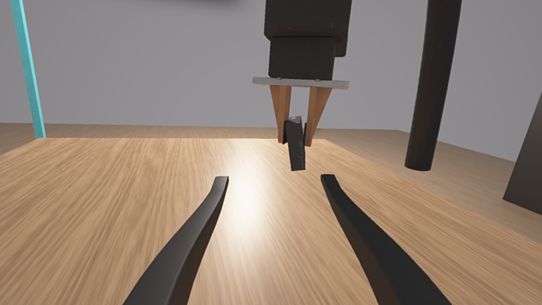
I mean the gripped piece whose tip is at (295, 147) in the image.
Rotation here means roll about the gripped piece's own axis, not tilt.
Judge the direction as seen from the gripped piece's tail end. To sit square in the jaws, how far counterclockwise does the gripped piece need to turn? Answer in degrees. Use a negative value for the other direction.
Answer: 12
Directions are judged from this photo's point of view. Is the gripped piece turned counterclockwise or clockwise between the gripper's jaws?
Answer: Counterclockwise
